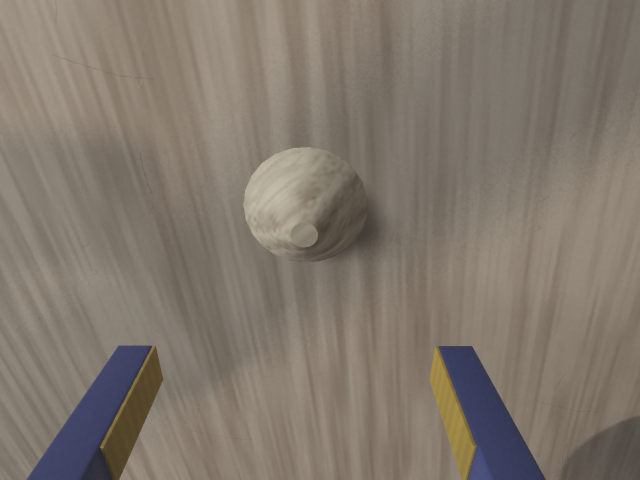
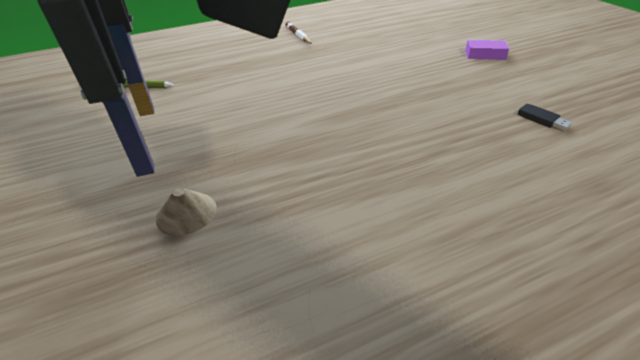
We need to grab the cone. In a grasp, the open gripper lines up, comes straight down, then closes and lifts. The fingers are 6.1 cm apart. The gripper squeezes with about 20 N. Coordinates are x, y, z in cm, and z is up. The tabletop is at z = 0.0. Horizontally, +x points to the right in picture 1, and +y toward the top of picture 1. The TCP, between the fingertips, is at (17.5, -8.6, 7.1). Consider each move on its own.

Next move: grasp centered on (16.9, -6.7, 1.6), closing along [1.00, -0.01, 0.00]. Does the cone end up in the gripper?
No

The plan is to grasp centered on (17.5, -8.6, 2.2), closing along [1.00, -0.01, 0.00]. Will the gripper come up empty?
Yes

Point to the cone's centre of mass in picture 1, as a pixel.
(305, 216)

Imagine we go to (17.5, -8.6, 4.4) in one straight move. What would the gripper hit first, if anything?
Nothing
